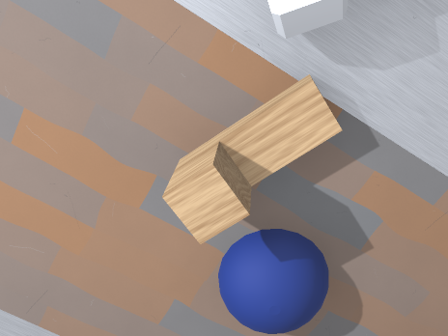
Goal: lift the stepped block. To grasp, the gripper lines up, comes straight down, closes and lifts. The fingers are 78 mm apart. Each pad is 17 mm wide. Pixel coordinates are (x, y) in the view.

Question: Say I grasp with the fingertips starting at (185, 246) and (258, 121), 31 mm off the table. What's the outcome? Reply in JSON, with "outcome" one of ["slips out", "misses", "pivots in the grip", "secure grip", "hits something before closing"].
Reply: {"outcome": "secure grip"}
